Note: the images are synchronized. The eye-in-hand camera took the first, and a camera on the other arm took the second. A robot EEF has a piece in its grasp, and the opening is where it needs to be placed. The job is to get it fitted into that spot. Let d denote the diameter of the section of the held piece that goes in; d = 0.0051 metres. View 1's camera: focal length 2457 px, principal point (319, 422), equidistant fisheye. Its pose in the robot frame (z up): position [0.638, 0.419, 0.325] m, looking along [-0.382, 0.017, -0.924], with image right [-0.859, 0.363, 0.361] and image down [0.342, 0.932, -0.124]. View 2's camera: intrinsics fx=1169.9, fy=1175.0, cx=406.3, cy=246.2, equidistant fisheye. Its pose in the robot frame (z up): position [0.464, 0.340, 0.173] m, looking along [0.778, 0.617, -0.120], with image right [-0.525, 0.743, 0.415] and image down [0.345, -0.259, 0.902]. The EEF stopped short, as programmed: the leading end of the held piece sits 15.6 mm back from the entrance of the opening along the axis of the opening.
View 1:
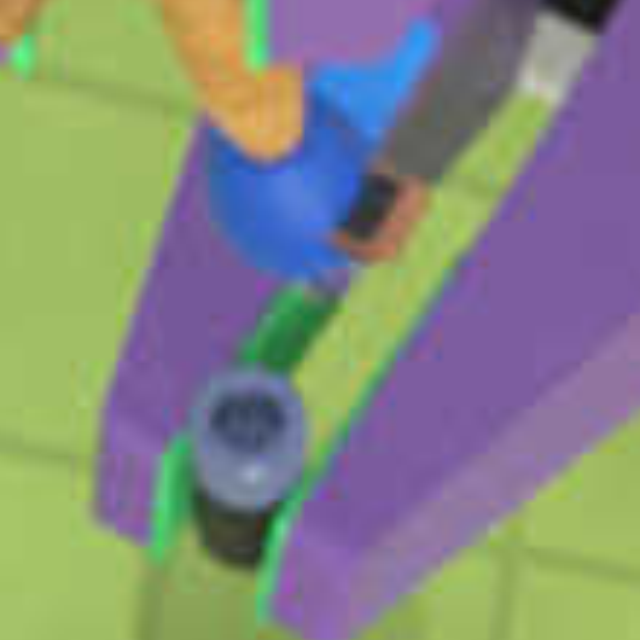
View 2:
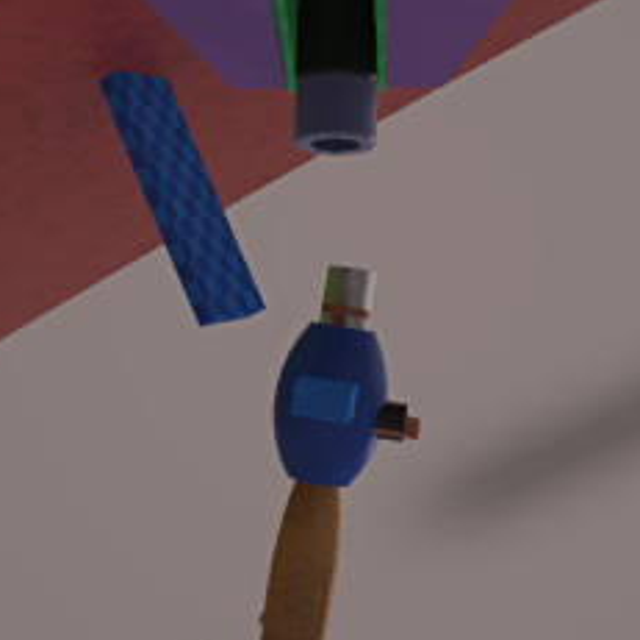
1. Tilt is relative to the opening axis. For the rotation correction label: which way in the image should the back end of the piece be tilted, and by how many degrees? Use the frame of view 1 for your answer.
Right, 11.3°
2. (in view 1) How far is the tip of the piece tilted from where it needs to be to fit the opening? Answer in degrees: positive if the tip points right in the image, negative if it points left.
+11.3°
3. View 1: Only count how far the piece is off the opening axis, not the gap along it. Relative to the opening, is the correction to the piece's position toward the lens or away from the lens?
Toward the lens
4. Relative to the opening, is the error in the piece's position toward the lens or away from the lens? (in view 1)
Away from the lens
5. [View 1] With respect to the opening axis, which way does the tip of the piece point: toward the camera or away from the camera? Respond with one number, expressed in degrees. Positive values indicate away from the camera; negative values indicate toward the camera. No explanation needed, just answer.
+1.3
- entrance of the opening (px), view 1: (247, 418)
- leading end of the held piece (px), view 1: (327, 271)
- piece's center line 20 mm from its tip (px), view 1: (276, 146)
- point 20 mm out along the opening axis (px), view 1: (246, 310)
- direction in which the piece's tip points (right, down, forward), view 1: [0.17, 0.36, 0.92]
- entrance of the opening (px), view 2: (335, 145)
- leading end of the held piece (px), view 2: (352, 268)
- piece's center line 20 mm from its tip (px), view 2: (322, 455)
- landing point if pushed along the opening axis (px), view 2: (353, 126)
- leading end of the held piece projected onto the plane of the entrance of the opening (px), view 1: (321, 356)
